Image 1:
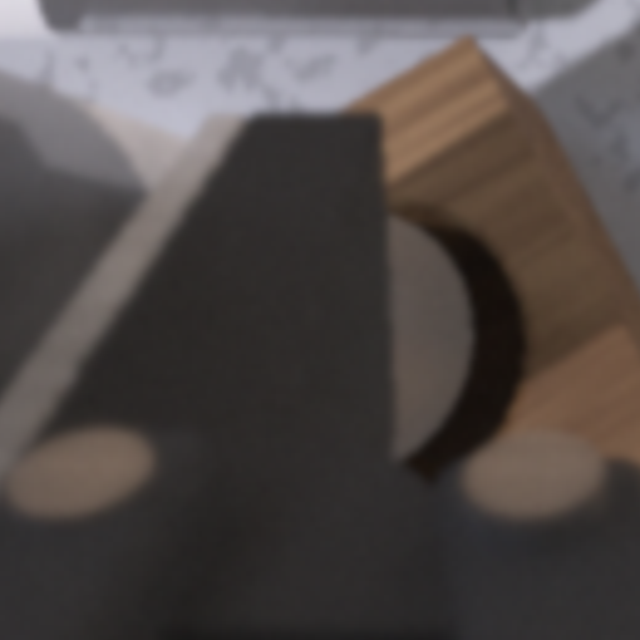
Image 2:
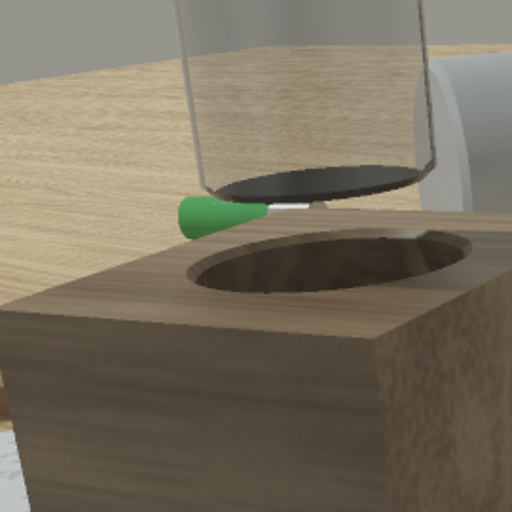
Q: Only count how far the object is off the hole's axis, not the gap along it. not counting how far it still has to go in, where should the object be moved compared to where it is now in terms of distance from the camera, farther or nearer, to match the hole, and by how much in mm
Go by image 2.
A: nearer, 2.5 mm
